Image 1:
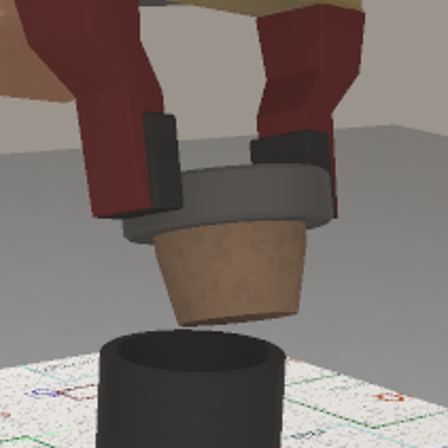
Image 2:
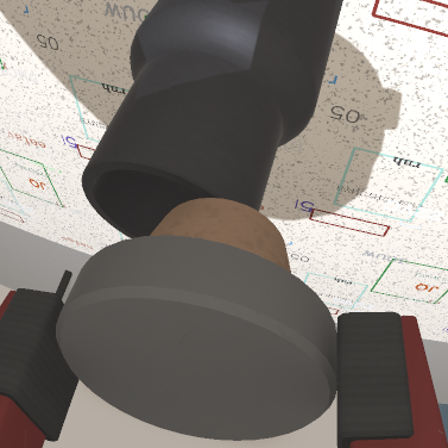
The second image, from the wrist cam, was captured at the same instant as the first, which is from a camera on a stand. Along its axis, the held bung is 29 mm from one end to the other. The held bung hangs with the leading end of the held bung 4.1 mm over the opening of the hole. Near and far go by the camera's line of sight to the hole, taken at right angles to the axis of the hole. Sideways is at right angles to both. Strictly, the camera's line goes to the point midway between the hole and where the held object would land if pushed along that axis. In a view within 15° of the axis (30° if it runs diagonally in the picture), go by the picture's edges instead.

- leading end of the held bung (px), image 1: [238, 319]
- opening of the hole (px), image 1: [194, 351]
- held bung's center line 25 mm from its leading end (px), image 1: [227, 197]
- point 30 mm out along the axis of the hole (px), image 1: [201, 202]
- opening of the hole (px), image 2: [162, 218]
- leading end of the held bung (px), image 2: [221, 248]
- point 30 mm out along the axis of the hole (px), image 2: [109, 362]
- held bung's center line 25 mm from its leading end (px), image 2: [195, 363]
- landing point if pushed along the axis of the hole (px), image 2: [227, 229]
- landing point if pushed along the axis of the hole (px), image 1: [237, 339]
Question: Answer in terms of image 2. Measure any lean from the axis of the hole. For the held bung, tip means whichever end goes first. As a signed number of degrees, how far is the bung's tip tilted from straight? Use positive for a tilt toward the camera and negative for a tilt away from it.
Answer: -19.5°
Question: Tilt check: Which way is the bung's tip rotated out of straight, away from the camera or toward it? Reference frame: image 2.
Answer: The tip is rotated 19.5° away from the camera.
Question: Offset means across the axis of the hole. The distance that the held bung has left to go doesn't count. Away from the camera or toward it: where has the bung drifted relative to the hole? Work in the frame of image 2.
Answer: Toward it
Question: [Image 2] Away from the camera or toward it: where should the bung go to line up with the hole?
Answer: Away from it
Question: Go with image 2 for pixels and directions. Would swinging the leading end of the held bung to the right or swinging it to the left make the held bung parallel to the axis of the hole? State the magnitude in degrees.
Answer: right, 1.1°
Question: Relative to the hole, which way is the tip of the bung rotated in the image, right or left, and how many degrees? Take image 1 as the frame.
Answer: Right, 8.2 degrees
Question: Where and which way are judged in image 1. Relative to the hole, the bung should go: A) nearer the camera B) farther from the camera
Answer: A
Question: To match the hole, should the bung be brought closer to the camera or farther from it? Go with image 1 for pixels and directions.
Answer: Closer
